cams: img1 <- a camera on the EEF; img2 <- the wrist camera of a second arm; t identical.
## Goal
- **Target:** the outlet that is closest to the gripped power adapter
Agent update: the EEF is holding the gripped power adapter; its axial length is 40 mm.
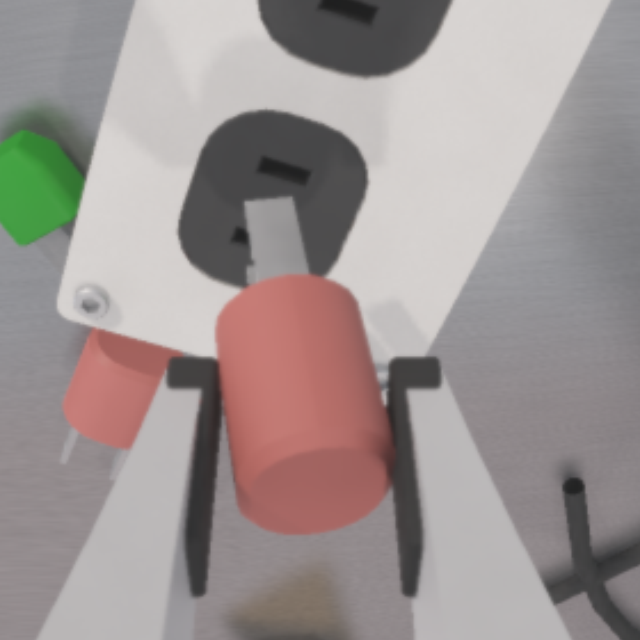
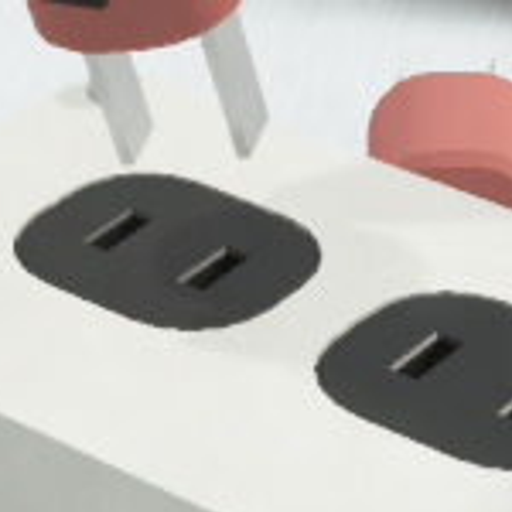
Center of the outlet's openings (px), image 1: (271, 208)
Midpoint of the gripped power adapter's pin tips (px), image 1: (268, 234)
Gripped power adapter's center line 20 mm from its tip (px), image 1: (290, 351)
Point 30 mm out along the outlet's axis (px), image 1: (264, 333)
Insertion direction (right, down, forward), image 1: [0.00, -0.57, 0.82]
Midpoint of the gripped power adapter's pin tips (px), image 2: (196, 144)
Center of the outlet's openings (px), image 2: (166, 248)
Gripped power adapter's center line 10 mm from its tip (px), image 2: (168, 59)
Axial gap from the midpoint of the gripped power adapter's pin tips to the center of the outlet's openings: 12 mm
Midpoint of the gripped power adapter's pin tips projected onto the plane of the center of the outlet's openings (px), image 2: (195, 253)
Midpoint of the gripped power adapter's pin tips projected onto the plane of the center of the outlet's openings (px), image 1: (271, 189)
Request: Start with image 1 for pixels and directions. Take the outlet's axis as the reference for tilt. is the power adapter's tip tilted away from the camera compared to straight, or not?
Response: no
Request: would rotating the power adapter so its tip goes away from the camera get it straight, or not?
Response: yes
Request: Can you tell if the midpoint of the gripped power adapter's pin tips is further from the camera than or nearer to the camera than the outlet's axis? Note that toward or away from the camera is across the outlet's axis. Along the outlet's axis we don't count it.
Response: Nearer
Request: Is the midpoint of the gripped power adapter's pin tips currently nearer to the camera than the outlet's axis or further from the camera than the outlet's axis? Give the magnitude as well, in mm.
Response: 3 mm nearer
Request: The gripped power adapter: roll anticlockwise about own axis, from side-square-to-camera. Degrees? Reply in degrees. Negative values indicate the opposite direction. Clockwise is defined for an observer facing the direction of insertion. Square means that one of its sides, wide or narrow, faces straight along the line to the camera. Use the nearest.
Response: -7
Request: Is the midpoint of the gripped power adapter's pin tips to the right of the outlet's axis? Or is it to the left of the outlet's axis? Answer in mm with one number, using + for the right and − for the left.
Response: 0
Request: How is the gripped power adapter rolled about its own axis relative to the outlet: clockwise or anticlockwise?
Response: Anticlockwise
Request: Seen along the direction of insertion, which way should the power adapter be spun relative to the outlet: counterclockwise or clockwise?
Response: It should be spun clockwise.
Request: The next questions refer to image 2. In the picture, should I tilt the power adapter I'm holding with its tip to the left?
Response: Yes
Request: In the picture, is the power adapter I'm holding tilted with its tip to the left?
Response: No
